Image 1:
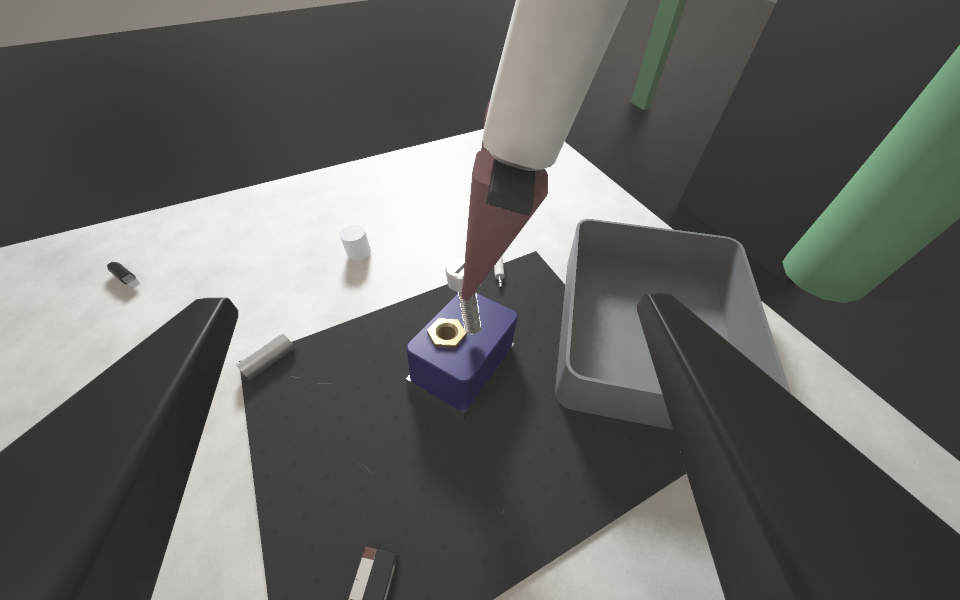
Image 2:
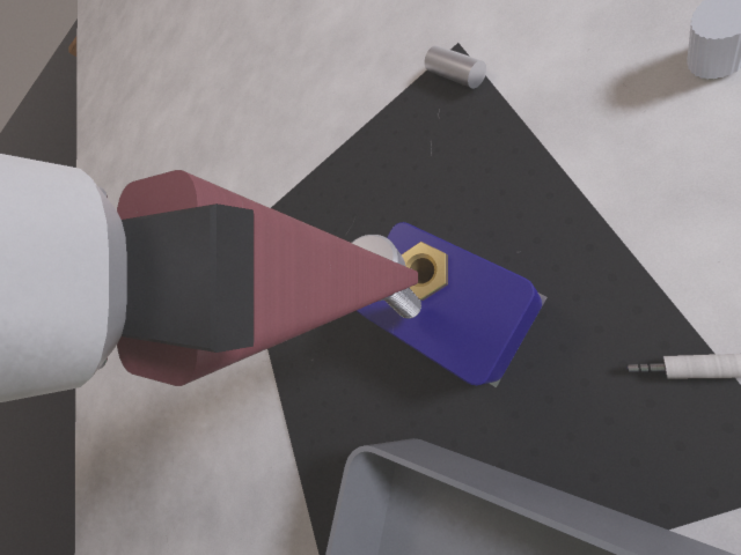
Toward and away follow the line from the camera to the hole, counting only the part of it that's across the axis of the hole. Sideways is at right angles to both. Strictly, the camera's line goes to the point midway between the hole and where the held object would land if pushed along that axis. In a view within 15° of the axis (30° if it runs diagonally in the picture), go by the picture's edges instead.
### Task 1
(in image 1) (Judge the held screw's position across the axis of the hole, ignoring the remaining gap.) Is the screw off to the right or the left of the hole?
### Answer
It's off to the right.

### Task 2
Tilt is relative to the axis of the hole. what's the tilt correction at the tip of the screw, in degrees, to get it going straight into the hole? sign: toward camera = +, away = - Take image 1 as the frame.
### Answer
-5°

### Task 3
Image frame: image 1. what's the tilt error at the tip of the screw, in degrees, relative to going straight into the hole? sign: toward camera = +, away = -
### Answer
+5°

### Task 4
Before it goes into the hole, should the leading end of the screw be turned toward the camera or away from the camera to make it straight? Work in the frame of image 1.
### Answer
away

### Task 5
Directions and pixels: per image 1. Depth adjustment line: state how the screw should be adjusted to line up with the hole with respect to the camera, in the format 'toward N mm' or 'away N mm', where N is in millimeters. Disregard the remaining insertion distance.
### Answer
away 3.2 mm

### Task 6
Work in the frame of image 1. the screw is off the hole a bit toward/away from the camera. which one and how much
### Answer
toward, 3.2 mm

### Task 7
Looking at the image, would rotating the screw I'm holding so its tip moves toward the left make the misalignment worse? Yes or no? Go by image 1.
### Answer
No

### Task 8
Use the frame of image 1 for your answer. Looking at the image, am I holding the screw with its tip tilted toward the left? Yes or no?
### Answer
No
